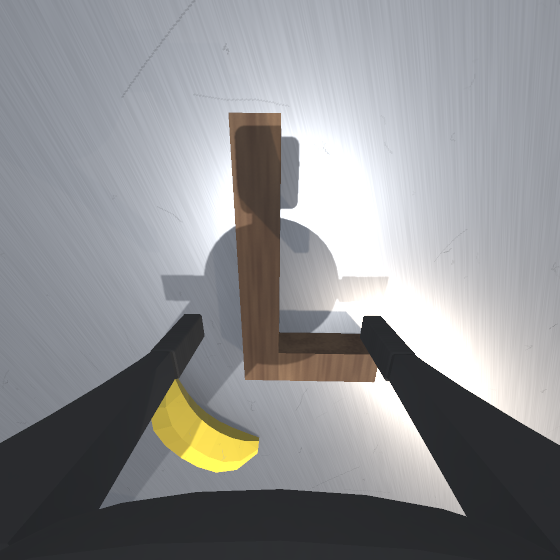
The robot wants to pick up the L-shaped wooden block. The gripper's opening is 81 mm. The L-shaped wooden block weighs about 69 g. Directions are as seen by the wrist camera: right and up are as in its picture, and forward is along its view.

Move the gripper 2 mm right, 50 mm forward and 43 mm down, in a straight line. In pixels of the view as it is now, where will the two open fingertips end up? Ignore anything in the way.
[231, 367] and [337, 368]

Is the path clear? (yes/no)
no

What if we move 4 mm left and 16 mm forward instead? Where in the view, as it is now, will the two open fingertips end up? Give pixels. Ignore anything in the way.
[206, 319] and [342, 320]

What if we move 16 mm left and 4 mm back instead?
[167, 327] and [330, 328]

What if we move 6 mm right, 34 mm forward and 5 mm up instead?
[231, 306] and [349, 307]

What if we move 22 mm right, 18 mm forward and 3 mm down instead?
[250, 323] and [385, 325]
